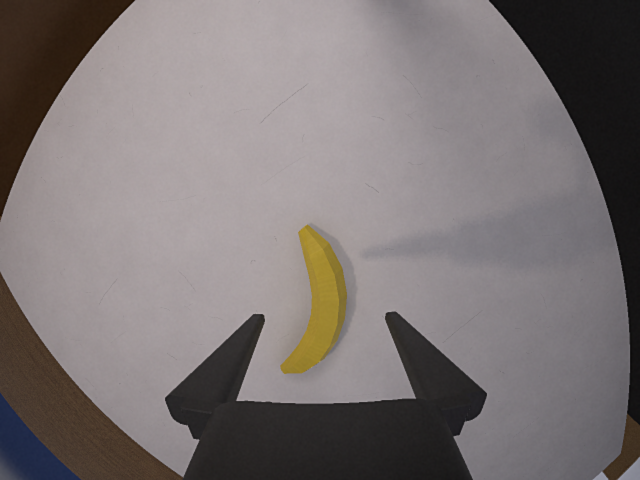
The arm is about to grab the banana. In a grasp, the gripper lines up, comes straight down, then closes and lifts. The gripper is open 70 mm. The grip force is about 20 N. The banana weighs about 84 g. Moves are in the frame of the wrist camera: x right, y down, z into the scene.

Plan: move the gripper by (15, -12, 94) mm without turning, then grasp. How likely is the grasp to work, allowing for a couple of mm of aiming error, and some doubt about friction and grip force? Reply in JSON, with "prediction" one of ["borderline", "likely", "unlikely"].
{"prediction": "borderline"}
